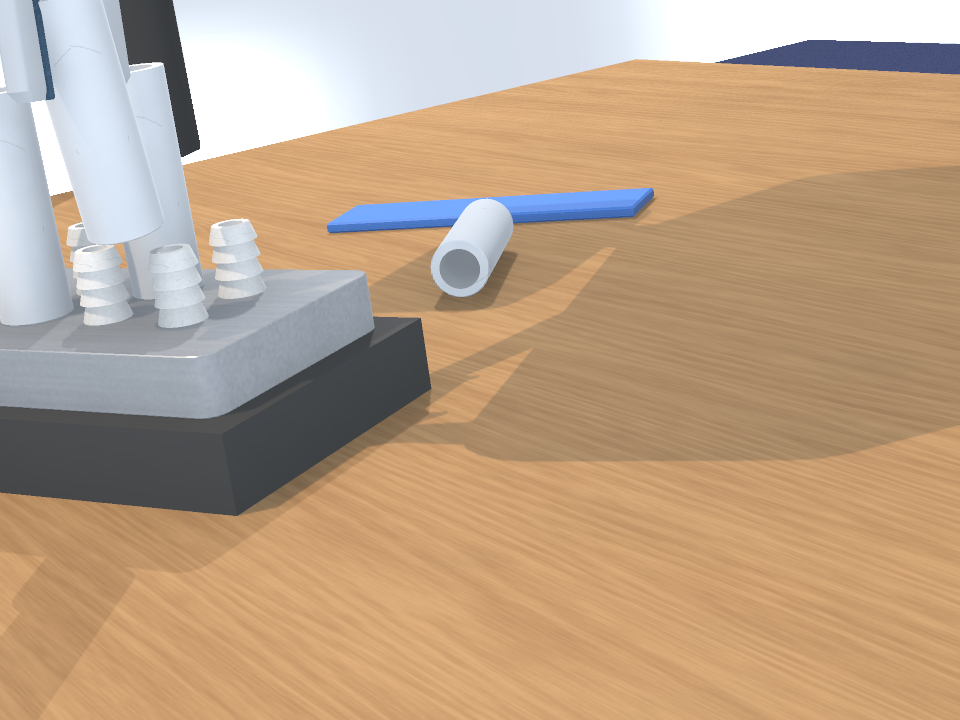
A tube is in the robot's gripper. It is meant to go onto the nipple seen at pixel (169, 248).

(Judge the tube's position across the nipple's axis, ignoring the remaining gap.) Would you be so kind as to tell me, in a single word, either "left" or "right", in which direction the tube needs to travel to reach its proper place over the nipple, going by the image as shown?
right

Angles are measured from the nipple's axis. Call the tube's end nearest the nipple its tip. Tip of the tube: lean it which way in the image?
Left

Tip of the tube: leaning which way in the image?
Right

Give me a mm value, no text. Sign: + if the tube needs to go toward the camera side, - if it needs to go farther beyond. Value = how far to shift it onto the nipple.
-1

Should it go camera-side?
No.

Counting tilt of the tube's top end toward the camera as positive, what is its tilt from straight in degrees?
7°

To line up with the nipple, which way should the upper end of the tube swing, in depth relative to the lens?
Away from the lens
